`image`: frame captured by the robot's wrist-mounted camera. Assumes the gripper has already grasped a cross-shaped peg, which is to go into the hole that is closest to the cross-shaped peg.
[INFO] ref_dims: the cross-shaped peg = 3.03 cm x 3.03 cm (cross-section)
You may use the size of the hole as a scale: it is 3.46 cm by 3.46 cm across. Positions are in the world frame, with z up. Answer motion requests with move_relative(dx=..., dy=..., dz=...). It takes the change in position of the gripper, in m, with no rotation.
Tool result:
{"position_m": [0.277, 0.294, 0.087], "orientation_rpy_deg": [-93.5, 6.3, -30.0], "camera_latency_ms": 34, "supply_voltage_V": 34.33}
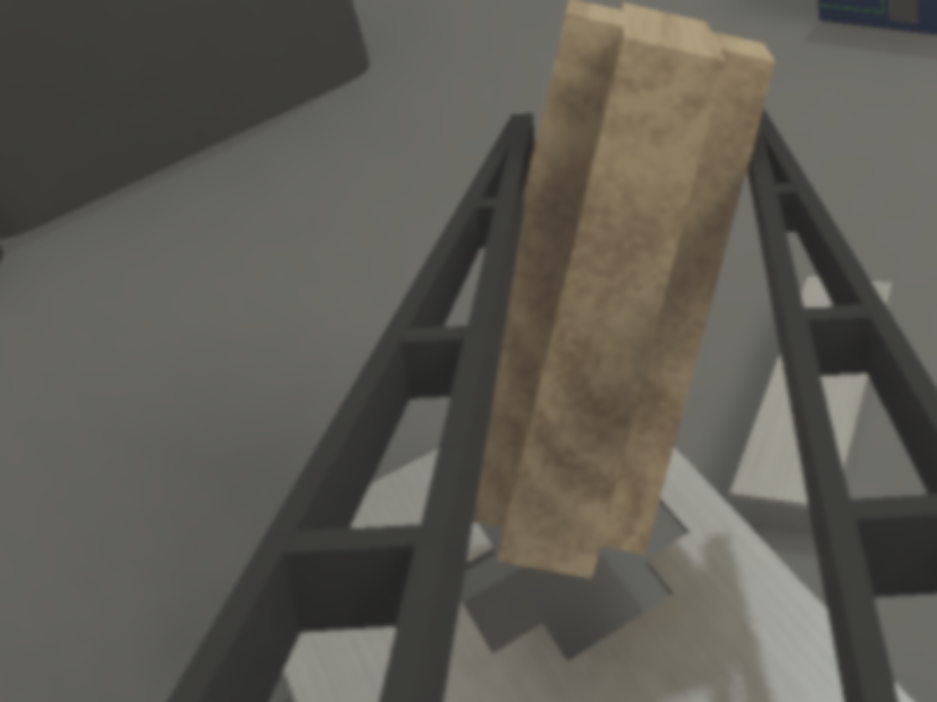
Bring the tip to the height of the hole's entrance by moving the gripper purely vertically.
move_relative(dx=0.000, dy=0.000, dz=-0.008)
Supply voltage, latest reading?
34.33 V
